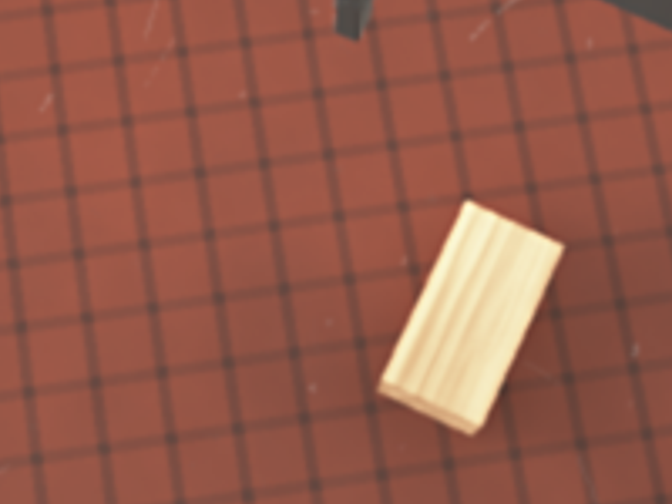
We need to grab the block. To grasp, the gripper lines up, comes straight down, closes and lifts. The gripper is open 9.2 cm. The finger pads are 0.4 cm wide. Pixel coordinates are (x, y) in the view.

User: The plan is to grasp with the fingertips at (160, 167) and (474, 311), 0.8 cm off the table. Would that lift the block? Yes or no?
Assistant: No
